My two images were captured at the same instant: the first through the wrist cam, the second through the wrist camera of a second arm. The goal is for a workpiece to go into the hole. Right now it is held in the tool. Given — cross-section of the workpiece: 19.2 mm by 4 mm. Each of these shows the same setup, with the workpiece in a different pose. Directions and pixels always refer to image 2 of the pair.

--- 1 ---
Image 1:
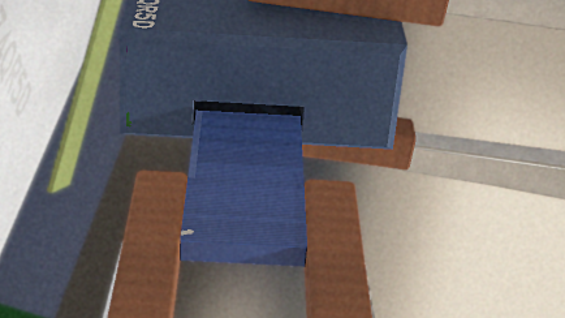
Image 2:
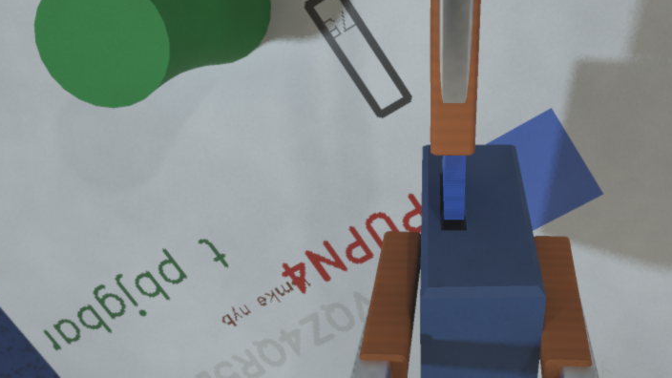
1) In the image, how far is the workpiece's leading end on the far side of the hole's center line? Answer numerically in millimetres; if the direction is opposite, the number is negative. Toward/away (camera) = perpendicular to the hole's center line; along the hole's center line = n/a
0
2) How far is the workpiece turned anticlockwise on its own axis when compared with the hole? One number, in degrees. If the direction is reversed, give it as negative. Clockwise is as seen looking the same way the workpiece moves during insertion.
0
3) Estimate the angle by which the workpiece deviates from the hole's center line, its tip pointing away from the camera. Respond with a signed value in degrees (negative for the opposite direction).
0
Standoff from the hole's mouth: 2 mm

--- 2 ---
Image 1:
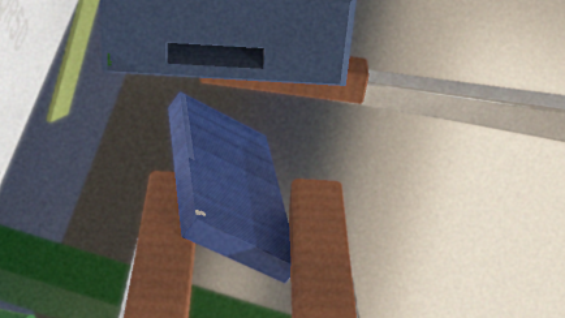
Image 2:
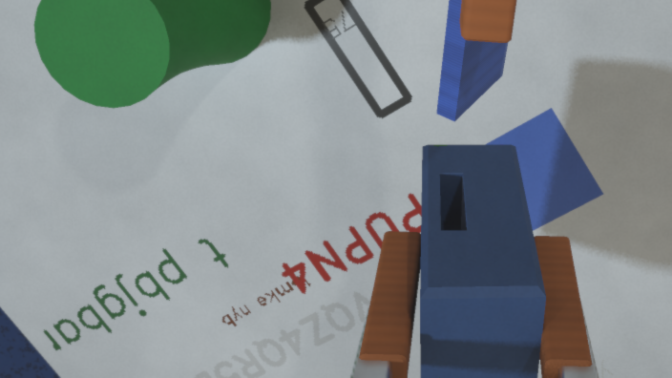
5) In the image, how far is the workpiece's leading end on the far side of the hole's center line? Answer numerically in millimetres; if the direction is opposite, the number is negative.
-1
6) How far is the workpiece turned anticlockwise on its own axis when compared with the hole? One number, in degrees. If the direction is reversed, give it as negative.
-32
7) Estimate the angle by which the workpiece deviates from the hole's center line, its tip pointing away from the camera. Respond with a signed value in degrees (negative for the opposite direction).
8
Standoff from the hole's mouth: 26 mm

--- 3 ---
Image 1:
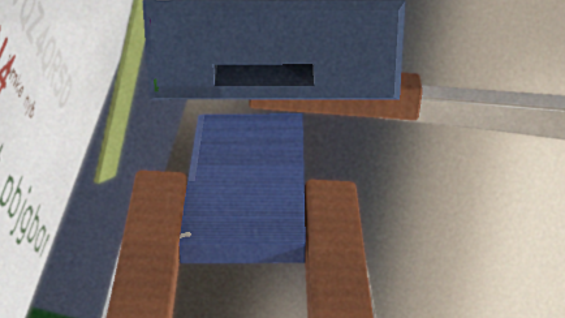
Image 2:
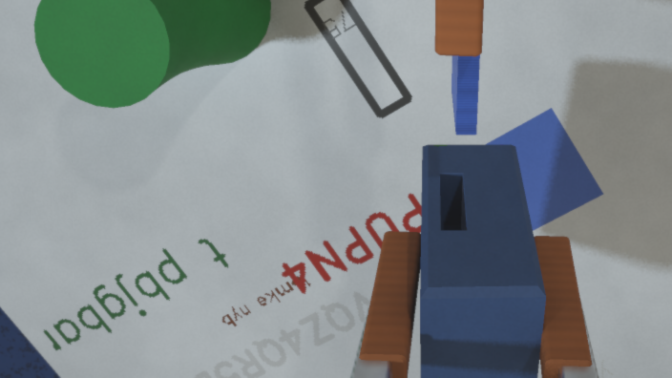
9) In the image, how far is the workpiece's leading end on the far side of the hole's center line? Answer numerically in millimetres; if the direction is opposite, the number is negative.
2
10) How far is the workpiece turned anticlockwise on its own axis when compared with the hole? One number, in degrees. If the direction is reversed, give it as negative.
1
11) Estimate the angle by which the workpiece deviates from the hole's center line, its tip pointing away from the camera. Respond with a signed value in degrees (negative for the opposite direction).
-1
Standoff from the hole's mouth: 20 mm

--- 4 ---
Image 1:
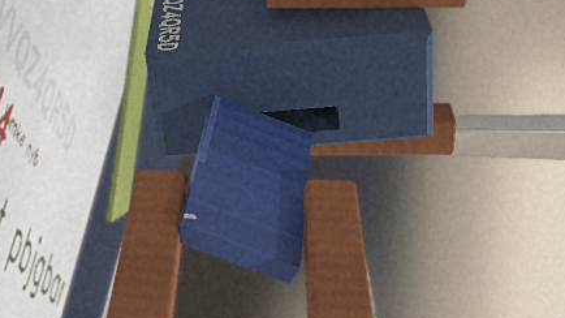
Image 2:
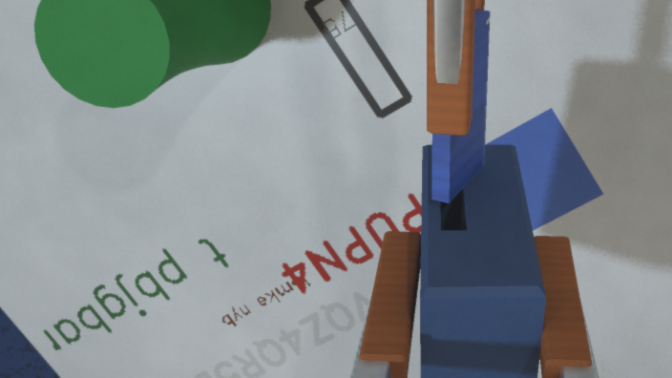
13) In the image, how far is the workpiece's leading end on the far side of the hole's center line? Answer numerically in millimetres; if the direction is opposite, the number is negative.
5
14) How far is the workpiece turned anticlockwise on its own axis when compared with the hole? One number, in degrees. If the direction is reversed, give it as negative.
-26
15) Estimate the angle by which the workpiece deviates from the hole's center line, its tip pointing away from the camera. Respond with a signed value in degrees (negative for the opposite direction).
-6
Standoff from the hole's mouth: 1 mm

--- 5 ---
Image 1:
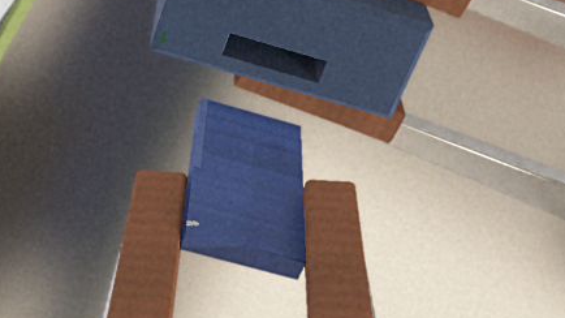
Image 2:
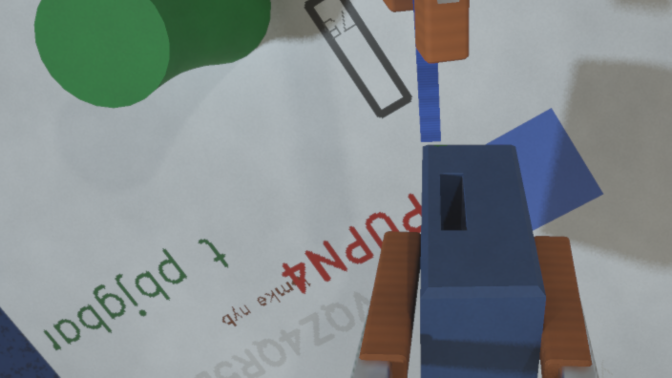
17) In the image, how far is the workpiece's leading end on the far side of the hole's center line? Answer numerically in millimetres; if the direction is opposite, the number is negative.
4
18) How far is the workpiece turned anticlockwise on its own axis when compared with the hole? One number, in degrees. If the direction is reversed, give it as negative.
1
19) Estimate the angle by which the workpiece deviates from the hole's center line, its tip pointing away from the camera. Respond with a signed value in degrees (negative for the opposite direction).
-1
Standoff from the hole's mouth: 17 mm

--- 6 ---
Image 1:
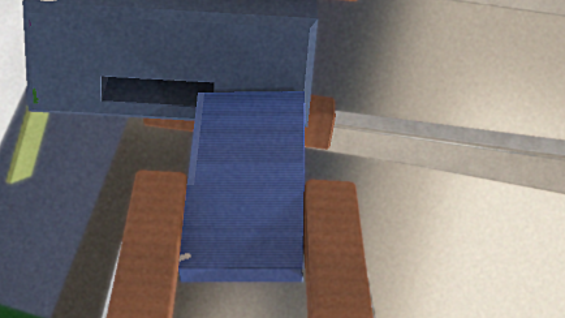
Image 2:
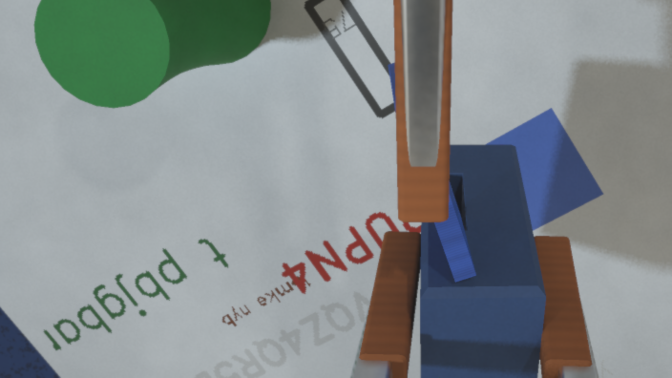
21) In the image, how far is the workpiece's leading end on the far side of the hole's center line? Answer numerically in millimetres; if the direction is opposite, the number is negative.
-17
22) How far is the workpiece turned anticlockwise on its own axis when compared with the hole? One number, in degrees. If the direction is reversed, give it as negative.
7
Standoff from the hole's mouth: 1 mm
